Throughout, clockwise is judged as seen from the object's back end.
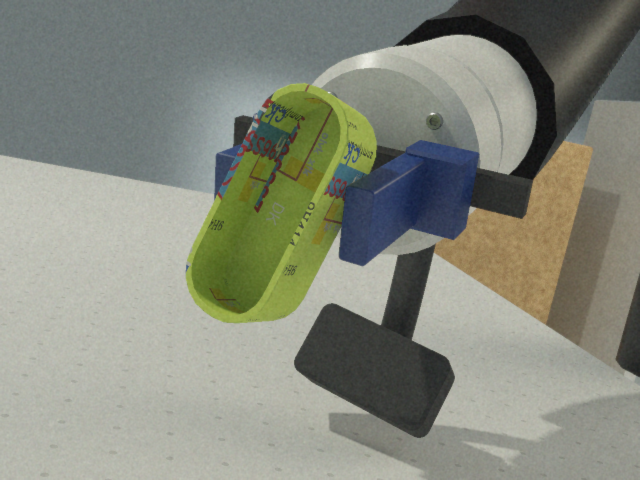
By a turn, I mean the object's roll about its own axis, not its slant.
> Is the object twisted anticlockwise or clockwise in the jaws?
Anticlockwise
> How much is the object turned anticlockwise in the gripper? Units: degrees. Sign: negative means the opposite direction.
13
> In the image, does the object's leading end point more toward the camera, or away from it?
Toward
